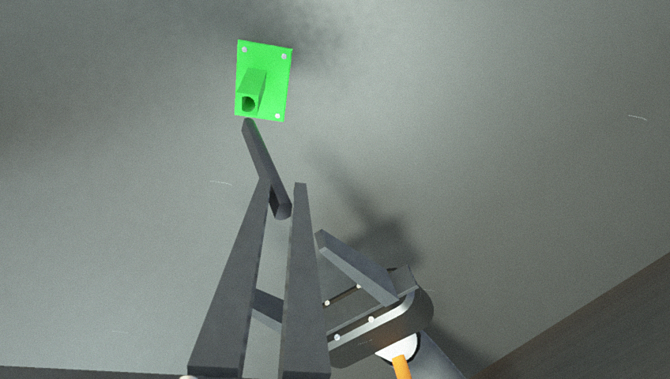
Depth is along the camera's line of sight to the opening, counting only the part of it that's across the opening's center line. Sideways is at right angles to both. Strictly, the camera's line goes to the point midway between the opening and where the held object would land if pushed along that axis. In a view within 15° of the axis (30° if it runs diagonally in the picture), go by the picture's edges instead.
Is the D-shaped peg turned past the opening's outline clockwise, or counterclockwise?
clockwise
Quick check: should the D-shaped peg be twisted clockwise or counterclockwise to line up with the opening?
counterclockwise
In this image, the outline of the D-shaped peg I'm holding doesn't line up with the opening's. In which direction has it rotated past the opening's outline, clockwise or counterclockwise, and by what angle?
Clockwise, 10°.
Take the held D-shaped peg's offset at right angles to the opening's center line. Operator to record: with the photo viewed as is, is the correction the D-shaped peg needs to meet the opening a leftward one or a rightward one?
Leftward
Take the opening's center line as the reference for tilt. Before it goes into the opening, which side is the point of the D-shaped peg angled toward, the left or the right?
It's angled toward the left.
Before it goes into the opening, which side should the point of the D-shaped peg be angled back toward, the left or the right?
It should be angled back toward the right.
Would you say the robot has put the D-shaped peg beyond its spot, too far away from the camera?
Yes
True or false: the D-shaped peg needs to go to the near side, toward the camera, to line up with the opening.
True
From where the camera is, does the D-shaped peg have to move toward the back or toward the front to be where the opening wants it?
front
